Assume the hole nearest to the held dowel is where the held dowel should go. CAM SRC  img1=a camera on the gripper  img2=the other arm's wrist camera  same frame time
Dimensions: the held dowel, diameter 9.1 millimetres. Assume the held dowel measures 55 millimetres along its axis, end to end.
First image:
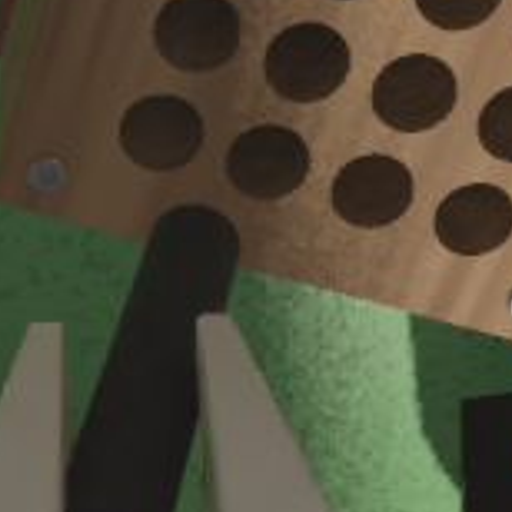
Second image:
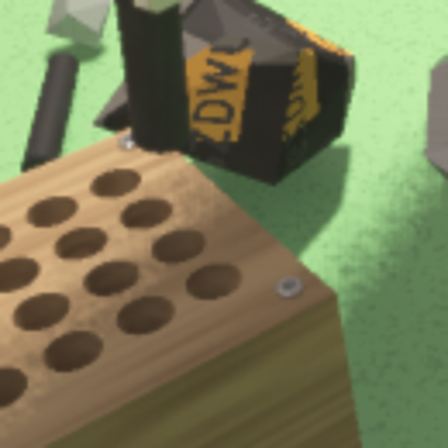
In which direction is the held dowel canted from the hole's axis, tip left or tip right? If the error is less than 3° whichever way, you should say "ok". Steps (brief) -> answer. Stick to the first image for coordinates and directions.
Tip at (195, 242)
30 mm back along its center line: (148, 398)
If it were straight, that would be at (215, 410)
The difference has a component of 65.4 px left
At about 11.77 px/mm, that's 65.4 / 11.77 = 5.6 mm
Its rear end leans asin(5.6 / 30) = 11° that way, so its tip points right
So: Right
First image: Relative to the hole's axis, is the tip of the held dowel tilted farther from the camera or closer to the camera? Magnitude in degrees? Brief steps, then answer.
Tip at (195, 242)
30 mm back along its center line: (148, 398)
If it were straight, that would be at (215, 410)
The difference has a component of 14.7 px closer to the camera
At about 9.81 px/mm, that's 14.7 / 9.81 = 1.5 mm
Its rear end leans asin(1.5 / 30) = 3° that way, so its tip points farther from the camera
So: 3° farther
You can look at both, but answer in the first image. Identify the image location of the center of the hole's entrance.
(161, 133)
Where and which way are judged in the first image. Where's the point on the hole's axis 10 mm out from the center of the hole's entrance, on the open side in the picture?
(164, 172)
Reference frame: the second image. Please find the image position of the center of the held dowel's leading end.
(162, 137)
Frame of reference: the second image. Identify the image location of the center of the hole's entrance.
(214, 281)
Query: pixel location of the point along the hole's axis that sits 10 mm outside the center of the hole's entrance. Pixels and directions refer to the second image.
(203, 233)
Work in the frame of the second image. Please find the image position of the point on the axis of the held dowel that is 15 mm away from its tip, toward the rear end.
(154, 61)
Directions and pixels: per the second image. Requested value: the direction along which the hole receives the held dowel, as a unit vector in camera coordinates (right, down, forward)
[0.09, 0.82, 0.57]
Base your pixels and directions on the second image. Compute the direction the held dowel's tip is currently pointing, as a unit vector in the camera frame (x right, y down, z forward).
[-0.05, 0.73, 0.68]
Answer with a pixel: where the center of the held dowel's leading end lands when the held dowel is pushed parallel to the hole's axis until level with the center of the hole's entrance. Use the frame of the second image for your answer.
(197, 282)
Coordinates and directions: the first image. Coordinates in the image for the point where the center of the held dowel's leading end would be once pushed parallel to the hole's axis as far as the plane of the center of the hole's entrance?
(181, 119)
